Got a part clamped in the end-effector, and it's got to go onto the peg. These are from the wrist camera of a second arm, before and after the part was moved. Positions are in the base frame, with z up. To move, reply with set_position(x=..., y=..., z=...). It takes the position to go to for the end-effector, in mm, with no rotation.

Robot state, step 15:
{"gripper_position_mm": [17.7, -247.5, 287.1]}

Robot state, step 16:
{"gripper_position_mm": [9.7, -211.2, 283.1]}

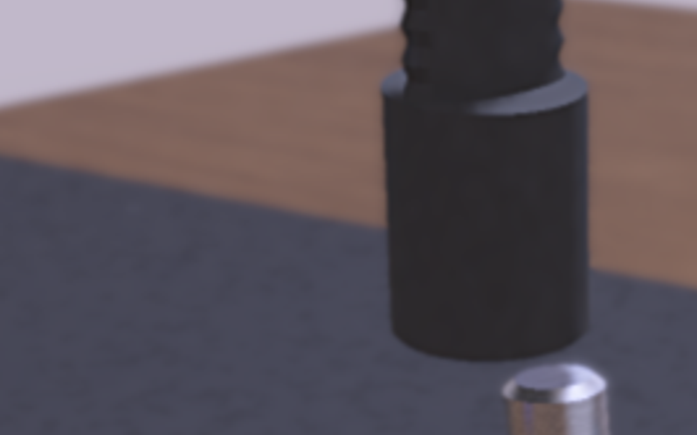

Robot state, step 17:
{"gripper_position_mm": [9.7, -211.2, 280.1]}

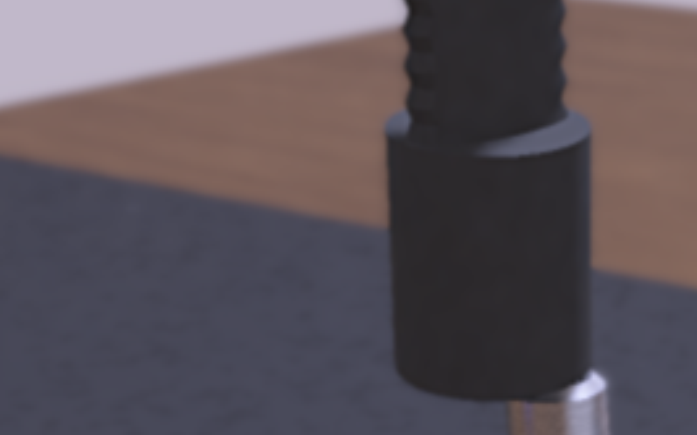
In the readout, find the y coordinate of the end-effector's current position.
-211.2
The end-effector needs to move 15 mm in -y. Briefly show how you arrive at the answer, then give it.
Now at [9.7, -211.2, 280.1]
Move by [0.0, -15.0, 0.0]
x: 9.7 + 0.0 = 9.7
y: -211.2 - 15.0 = -226.2
z: 280.1 + 0.0 = 280.1
So: set_position(x=9.7, y=-226.2, z=280.1)
